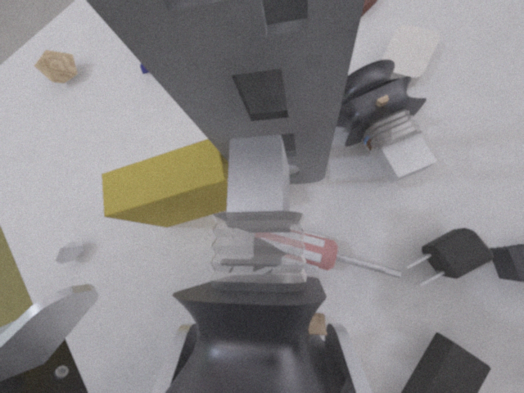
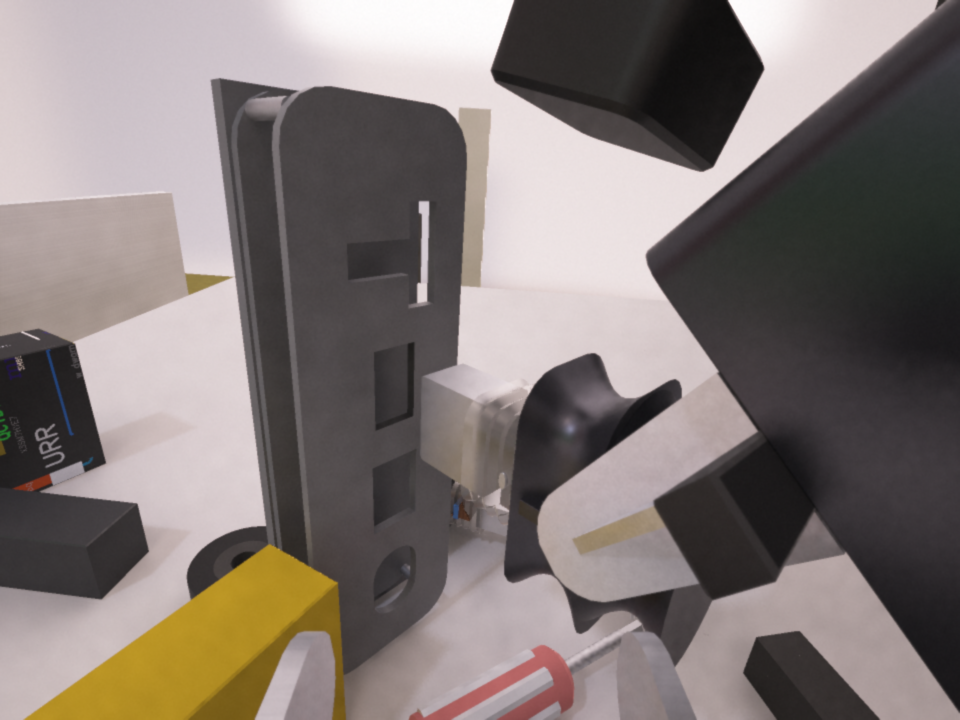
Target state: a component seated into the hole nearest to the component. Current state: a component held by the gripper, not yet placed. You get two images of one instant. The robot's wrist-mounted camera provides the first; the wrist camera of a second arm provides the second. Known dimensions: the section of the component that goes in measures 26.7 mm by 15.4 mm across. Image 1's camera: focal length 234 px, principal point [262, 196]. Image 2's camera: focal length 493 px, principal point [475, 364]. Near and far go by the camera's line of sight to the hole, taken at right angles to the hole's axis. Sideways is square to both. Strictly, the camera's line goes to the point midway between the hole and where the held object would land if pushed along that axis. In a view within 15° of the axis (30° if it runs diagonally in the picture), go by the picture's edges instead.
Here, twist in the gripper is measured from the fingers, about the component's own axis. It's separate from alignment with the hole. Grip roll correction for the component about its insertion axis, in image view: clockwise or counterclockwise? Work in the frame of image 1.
clockwise

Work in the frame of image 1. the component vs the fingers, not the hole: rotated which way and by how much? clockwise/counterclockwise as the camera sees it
counterclockwise, 10.8°
